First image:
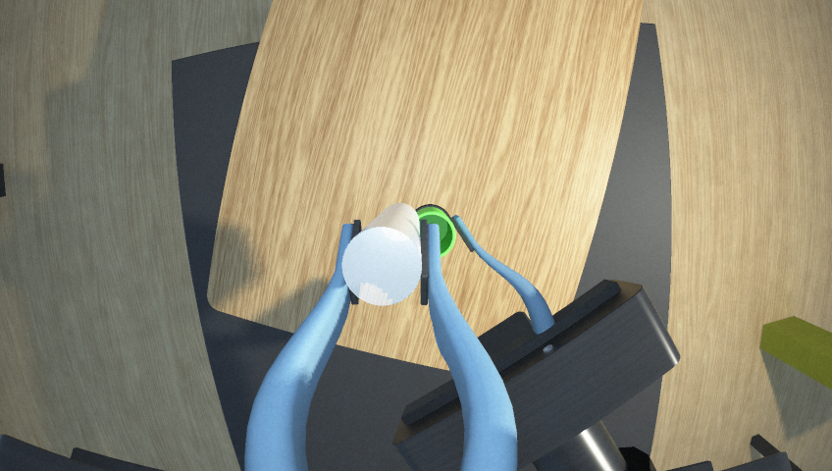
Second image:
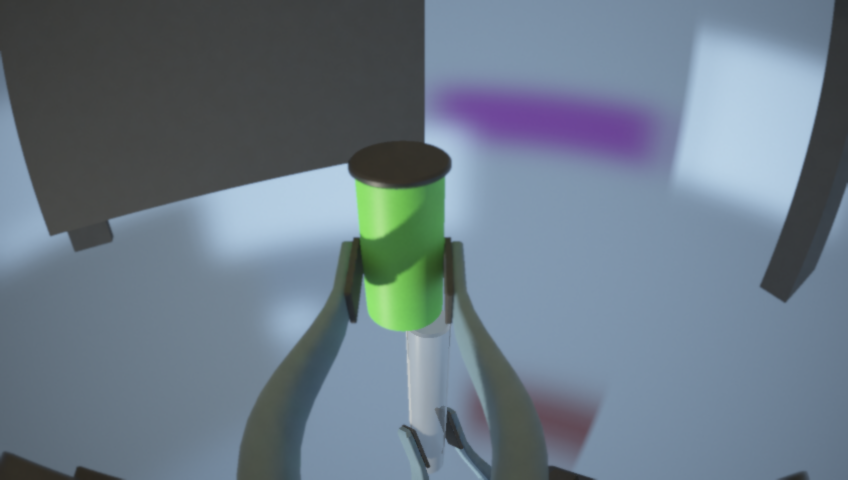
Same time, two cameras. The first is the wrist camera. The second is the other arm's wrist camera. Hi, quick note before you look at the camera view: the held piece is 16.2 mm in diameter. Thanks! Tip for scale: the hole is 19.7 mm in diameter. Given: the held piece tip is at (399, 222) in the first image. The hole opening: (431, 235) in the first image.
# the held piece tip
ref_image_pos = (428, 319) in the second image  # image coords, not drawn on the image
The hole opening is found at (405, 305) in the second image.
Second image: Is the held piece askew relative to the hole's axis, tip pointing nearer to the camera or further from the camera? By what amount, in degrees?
1.1 degrees further
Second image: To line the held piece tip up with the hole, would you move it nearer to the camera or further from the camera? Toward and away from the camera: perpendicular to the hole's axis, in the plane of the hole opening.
nearer
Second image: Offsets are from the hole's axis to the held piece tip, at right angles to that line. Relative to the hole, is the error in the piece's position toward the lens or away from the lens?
Away from the lens
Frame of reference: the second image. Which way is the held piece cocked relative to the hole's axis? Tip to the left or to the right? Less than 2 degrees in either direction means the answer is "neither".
neither
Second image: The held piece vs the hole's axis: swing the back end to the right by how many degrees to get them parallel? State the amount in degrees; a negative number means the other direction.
+0.3
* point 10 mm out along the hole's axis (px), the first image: (431, 238)
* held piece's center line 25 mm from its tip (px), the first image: (397, 228)
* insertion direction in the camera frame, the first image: [0.01, -0.10, 0.99]
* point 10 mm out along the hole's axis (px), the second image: (406, 329)
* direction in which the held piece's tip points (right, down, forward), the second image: [0.01, -0.85, -0.53]
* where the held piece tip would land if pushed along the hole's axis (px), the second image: (428, 276)
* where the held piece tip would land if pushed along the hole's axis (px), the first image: (402, 218)
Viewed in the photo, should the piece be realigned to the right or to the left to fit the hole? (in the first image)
Right
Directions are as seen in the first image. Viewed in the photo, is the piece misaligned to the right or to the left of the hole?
Left
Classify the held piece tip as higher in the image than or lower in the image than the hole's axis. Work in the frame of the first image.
higher
